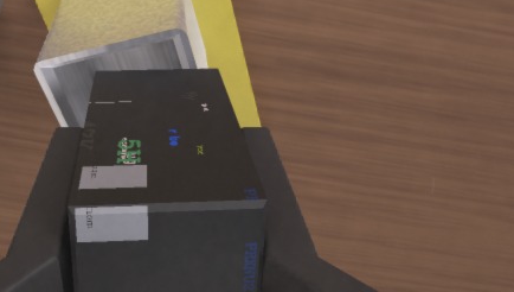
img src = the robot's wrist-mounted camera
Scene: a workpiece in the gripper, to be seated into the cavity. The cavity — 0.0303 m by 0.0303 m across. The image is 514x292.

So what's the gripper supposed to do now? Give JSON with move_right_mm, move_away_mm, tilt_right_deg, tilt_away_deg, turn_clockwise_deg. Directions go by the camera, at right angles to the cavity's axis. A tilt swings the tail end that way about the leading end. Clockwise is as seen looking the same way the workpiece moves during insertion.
{"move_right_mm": -6.8, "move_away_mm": -0.7, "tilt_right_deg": -2, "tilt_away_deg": 10, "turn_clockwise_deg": -16}

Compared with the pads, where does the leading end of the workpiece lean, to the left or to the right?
Left

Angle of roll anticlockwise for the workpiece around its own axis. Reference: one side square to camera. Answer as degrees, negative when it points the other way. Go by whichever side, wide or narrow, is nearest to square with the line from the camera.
-3.1

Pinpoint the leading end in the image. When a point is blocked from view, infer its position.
[157, 121]

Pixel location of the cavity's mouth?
[130, 107]

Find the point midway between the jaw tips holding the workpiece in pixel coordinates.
[162, 162]

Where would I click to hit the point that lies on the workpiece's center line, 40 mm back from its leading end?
[166, 250]

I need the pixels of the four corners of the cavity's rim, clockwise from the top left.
[50, 72], [173, 43], [203, 139], [93, 162]

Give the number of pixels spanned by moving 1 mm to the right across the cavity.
4.0

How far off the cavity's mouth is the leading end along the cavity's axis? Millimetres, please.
4 mm

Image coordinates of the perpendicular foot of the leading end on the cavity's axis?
[129, 118]

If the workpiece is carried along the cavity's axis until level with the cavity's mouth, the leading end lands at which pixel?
[157, 110]

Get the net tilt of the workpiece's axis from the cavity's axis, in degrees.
10.4°
